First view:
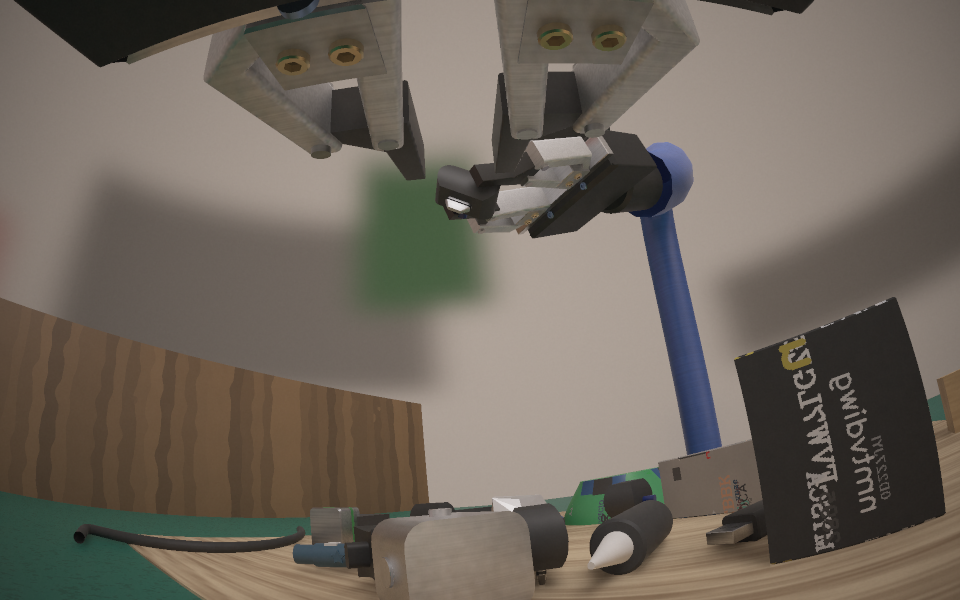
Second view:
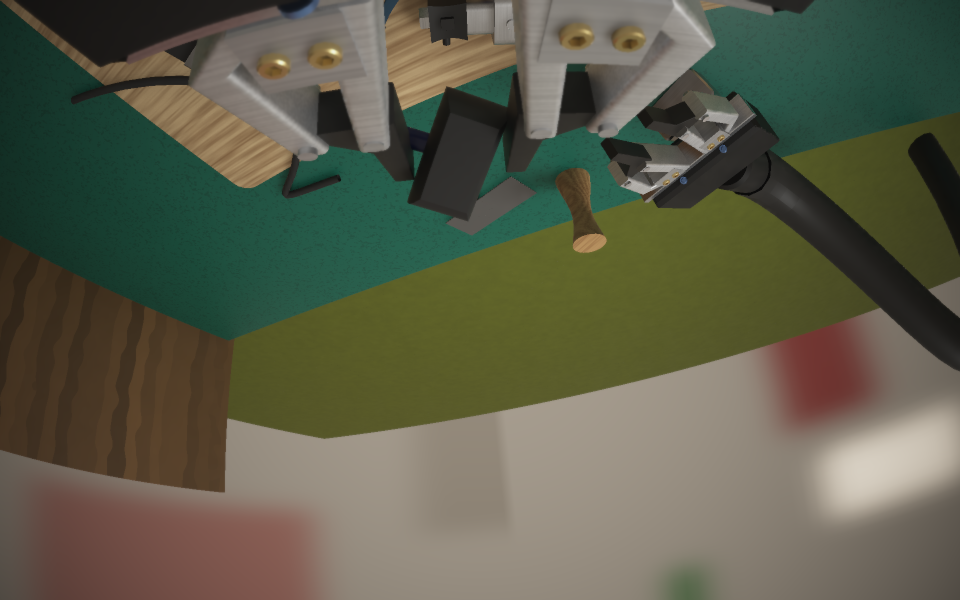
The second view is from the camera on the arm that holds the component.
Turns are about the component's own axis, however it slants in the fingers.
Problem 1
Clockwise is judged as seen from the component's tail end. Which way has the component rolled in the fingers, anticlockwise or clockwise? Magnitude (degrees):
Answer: clockwise, 24 degrees
